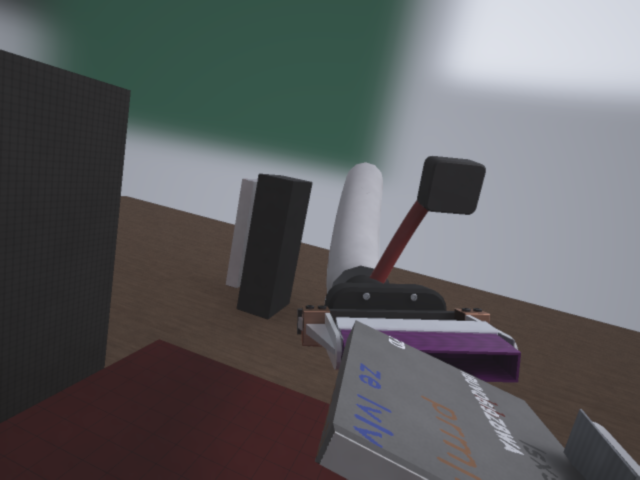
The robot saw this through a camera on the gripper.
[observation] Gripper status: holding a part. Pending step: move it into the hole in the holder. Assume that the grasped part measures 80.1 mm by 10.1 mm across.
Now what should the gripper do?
Swing the part's rear end 10° to the right and 4° toward the bottom of the picture, pivoting on its leading end. Turn it 22° anticlockwise, as seen from its rear end. Shift the part 4 mm to the right and 4 mm toward the bottom of the picture. Then guide it straight in.

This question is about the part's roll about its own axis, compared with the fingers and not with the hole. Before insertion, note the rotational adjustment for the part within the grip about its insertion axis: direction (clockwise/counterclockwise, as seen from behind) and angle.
Counterclockwise, 22°

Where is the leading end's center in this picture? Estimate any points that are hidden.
[432, 367]

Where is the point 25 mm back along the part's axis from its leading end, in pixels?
[441, 391]

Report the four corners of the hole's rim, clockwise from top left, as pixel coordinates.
[347, 350], [518, 355], [515, 380], [346, 376]

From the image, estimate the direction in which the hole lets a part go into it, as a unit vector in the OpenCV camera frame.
[-0.02, -0.12, 0.99]

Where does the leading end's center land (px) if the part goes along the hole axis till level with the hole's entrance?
[425, 357]
